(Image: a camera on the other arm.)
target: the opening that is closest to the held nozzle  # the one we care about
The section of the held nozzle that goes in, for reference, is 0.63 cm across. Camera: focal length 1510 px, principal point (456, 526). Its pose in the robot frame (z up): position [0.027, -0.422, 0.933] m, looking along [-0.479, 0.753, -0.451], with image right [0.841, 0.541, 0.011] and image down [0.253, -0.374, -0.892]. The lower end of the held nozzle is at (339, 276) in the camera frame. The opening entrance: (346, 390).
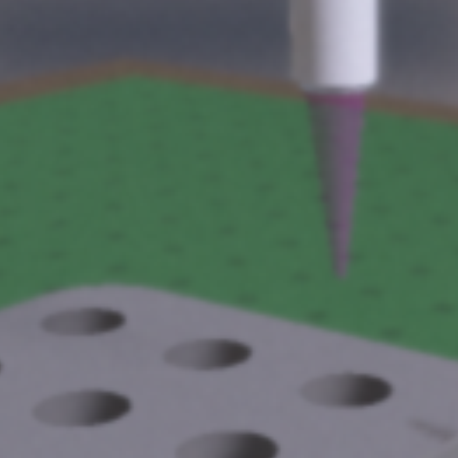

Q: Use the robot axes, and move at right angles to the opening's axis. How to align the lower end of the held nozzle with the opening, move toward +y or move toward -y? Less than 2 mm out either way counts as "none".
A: none
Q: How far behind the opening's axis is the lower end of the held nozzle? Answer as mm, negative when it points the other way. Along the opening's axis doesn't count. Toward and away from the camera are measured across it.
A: -0.7
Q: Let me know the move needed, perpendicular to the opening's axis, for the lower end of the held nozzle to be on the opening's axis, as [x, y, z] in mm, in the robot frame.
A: [-0.1, 0.8, 0.0]
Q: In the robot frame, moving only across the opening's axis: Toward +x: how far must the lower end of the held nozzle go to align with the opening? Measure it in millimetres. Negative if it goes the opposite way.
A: -0.1
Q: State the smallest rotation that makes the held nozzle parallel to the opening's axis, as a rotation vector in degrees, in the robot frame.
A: [0, 0, 0]
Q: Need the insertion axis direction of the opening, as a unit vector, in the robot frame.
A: [0.00, 0.00, -1.00]
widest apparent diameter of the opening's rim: 94 px
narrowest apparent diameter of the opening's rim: 35 px
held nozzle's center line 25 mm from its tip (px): (333, 42)
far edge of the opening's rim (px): (346, 373)
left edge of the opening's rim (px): (299, 390)
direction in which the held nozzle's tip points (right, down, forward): [-0.01, 0.89, 0.45]
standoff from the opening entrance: 13.7 mm
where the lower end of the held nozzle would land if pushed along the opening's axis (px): (342, 392)
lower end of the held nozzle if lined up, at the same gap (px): (343, 274)
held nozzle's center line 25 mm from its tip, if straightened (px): (334, 42)
